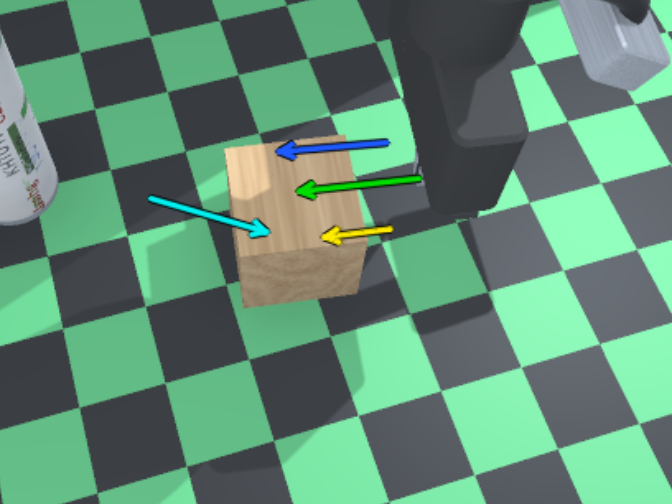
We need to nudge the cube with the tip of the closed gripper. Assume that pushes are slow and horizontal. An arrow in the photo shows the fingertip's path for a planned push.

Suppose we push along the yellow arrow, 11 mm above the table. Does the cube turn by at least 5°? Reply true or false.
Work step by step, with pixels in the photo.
The push goes from (390, 229) to (324, 237).
In the photo, it goes mostly left.
The center of mass is at (292, 223). Projected to the push's height, it's at (292, 241).
The push's line passes through the center of mass.
Pushing left, through the center of mass, slides it with almost no turn.
Answer: false
